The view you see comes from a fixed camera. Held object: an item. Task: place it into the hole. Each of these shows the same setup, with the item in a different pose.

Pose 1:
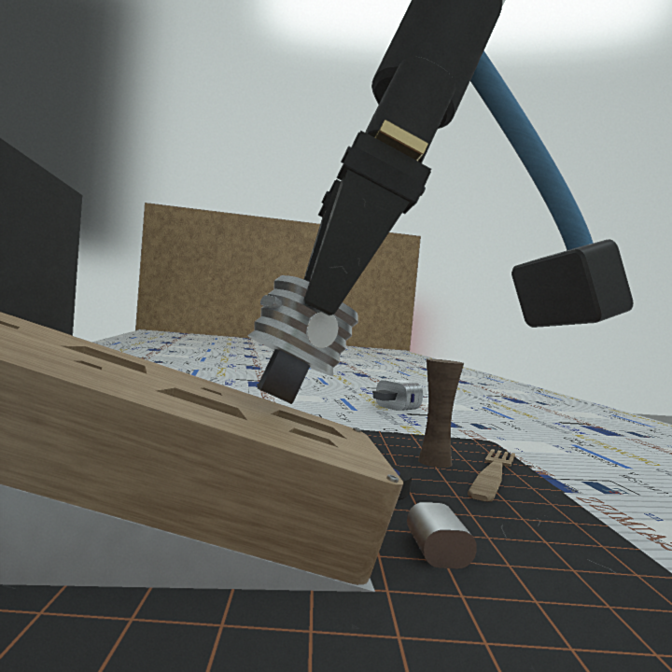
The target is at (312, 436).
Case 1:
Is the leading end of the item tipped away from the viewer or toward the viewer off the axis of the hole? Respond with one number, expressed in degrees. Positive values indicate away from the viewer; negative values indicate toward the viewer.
-8
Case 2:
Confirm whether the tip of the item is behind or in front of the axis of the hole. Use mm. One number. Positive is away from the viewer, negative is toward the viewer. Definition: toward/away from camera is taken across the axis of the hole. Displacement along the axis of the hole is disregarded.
24.0

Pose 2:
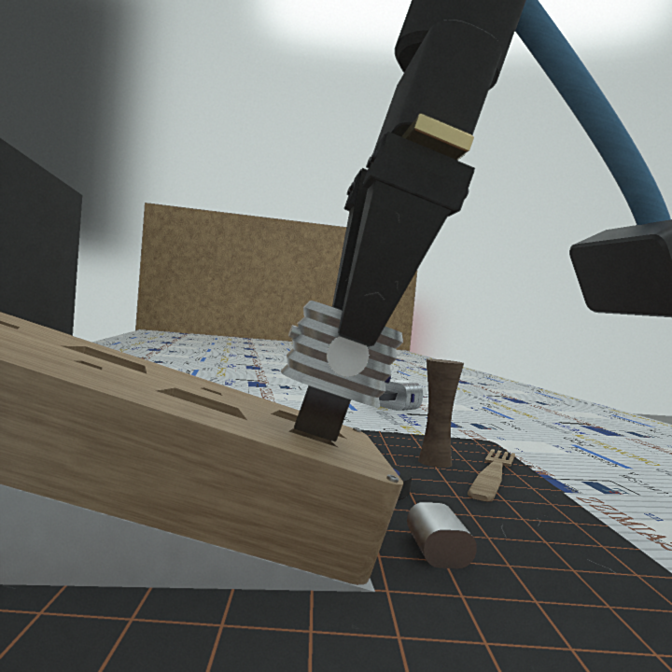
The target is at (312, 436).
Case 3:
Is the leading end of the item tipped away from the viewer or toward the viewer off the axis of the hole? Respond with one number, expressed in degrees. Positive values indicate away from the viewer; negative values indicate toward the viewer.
0
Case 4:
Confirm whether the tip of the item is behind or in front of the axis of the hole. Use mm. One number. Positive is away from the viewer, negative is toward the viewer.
0.0

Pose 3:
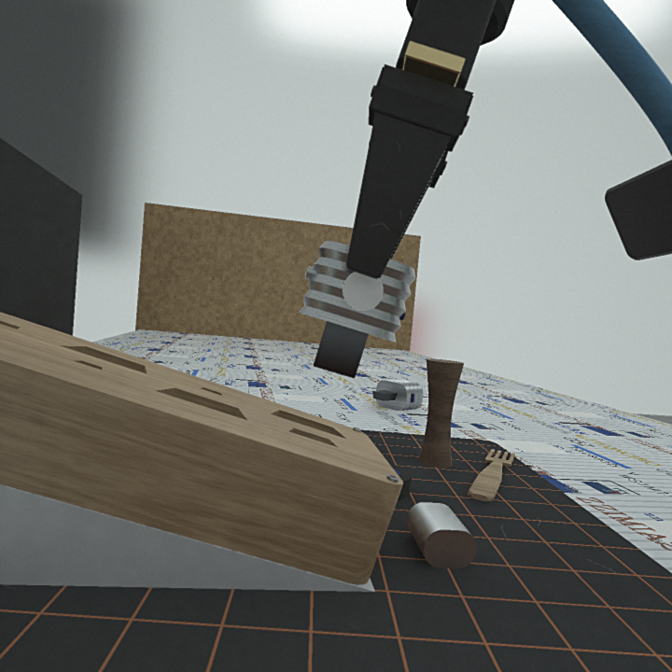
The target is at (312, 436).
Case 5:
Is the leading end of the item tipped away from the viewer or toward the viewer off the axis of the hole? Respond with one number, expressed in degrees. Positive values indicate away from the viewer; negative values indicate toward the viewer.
0
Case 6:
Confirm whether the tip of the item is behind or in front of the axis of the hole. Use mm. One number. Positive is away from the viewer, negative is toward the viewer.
7.8

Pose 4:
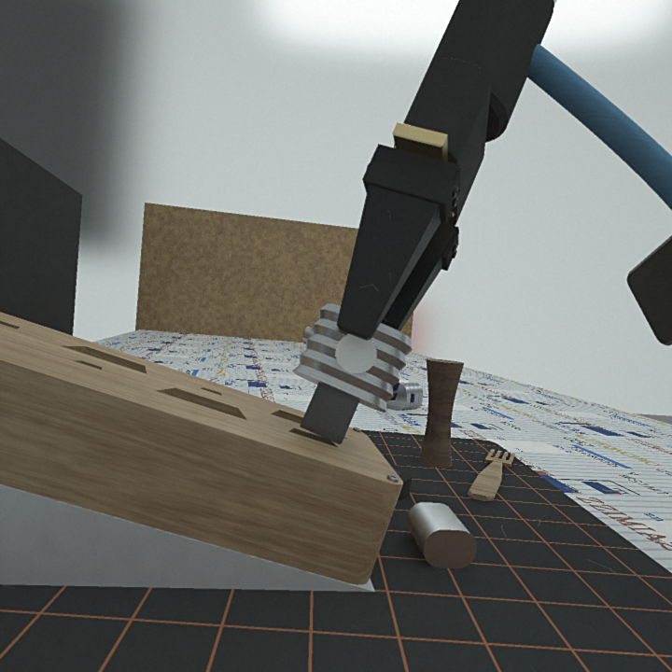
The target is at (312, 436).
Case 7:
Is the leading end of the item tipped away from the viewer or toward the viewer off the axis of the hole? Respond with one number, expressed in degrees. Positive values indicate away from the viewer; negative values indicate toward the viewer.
-10
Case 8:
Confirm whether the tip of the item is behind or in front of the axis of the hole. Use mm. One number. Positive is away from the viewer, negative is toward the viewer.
0.7

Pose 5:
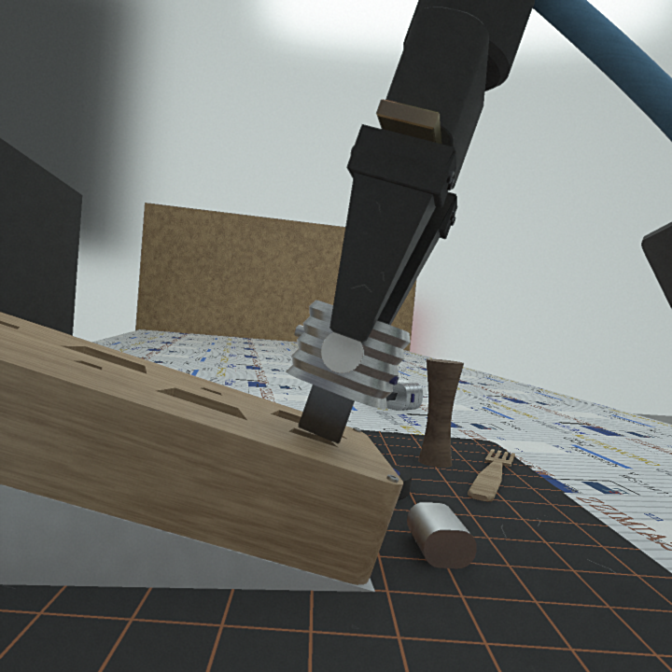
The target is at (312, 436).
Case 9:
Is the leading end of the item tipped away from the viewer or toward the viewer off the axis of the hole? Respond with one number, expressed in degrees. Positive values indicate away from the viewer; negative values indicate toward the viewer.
1
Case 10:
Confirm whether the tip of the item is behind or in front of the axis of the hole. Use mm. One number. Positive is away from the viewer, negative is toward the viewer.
-2.6

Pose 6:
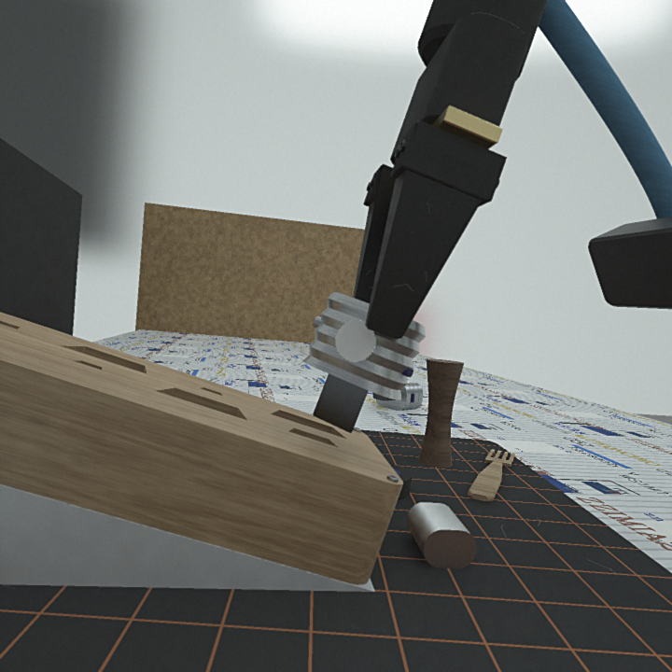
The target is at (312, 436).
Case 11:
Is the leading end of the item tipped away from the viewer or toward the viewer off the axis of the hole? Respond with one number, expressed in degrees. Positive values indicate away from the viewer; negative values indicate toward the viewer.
0
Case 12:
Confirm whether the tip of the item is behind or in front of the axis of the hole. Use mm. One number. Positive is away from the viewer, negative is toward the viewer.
1.8

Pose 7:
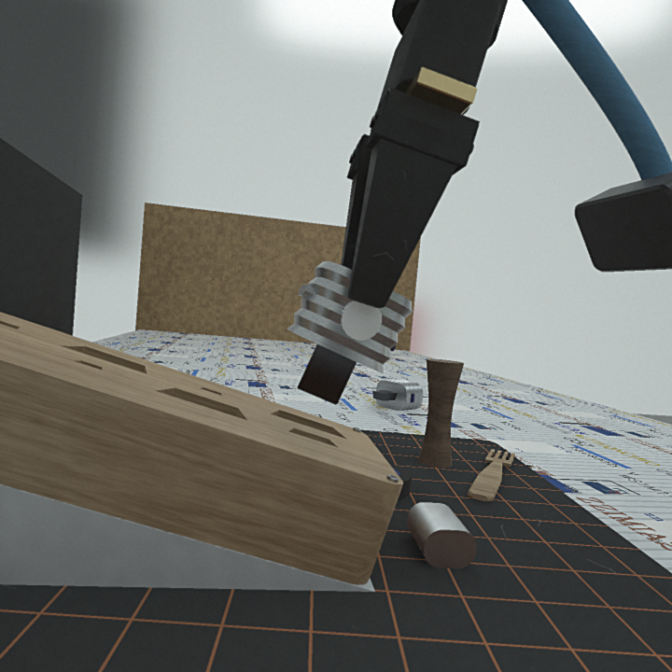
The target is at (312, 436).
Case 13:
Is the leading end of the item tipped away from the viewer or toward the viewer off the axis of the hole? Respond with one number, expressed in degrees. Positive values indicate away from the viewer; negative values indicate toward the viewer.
-1
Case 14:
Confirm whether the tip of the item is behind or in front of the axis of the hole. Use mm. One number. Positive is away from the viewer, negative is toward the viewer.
-0.7

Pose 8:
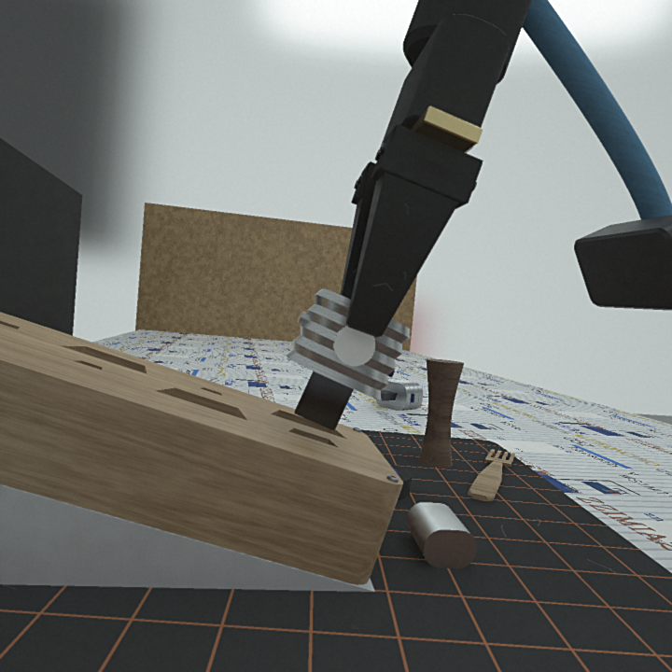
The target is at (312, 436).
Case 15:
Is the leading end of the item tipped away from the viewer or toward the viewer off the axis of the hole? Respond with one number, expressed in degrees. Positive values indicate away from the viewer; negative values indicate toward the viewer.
-1
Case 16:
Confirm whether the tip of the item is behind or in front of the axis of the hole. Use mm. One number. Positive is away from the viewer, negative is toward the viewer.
2.0
